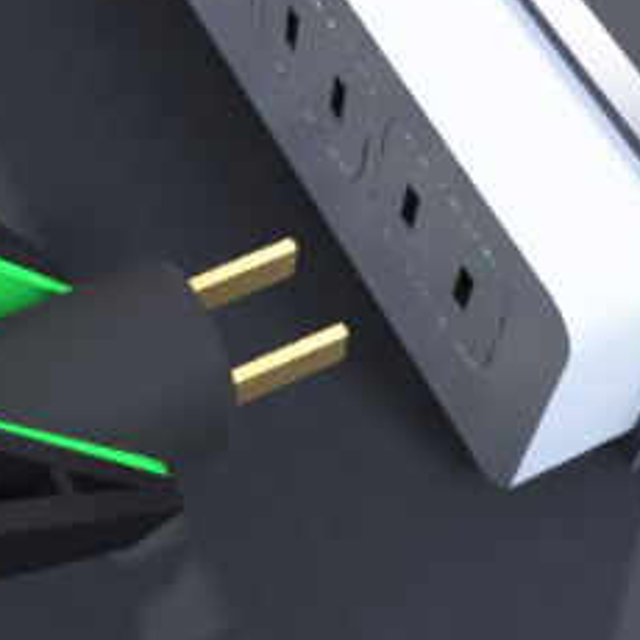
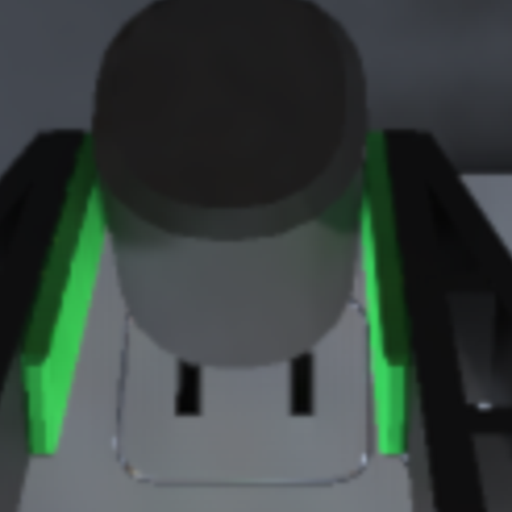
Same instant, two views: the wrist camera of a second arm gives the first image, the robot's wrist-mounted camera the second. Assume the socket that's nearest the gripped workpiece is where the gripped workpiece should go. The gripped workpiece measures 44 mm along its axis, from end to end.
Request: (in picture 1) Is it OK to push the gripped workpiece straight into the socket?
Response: Yes. It's lined up and straight, so slide it straight in.
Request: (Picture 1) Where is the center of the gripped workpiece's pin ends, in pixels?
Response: x=318, y=297
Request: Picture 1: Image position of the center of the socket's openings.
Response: x=436, y=247
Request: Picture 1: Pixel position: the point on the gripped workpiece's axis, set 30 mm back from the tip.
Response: x=87, y=396
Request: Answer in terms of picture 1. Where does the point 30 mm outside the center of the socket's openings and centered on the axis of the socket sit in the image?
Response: x=216, y=342
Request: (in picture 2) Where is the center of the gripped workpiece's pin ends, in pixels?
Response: x=242, y=321
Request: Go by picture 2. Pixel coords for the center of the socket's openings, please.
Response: x=245, y=383
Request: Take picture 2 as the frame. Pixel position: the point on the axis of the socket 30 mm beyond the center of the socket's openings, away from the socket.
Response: x=237, y=263
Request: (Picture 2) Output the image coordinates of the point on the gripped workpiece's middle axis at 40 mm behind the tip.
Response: x=231, y=120
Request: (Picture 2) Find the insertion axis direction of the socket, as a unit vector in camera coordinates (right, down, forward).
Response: [0.00, 0.59, 0.81]
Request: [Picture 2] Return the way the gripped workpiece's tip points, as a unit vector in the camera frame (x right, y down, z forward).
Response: [-0.01, 0.59, 0.81]
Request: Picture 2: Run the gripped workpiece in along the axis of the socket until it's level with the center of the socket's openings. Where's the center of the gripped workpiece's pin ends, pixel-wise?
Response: x=246, y=382
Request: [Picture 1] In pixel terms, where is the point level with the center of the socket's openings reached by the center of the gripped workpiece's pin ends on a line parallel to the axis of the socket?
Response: x=435, y=247
